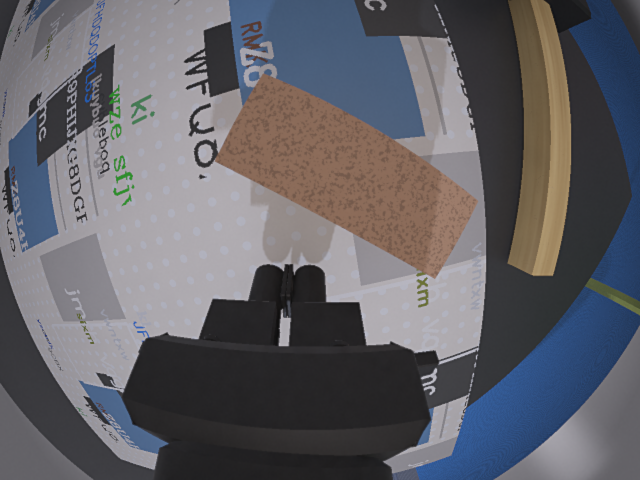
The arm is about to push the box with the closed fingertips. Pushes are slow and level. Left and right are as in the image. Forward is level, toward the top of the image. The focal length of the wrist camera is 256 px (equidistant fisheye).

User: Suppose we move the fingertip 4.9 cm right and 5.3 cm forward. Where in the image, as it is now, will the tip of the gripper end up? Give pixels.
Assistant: [401, 156]

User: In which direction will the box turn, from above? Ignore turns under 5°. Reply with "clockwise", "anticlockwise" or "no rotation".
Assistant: anticlockwise
